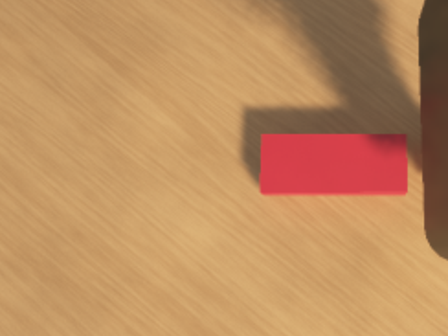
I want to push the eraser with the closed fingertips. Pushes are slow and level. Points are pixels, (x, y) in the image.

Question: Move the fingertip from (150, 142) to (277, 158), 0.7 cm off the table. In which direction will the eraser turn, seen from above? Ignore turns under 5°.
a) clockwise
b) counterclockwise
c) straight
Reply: c
